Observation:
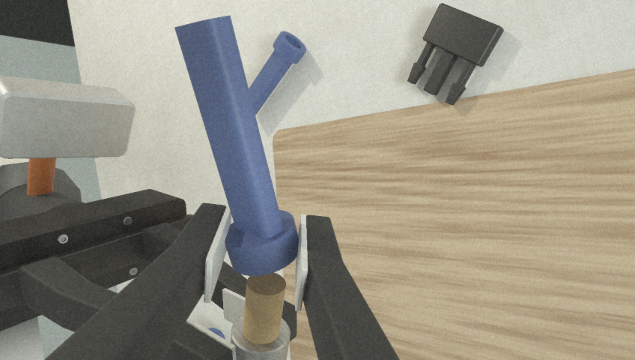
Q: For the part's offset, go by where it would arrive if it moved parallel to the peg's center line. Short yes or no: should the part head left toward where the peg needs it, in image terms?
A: No
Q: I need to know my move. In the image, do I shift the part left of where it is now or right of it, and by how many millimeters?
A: Right of it, 1.2 mm
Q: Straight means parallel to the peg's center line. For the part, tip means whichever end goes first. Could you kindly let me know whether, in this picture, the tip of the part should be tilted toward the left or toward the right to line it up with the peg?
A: The tip should be tilted toward the left.
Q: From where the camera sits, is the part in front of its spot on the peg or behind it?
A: behind
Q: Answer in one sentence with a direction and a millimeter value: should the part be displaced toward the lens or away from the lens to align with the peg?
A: It should be displaced 4.1 mm toward the lens.
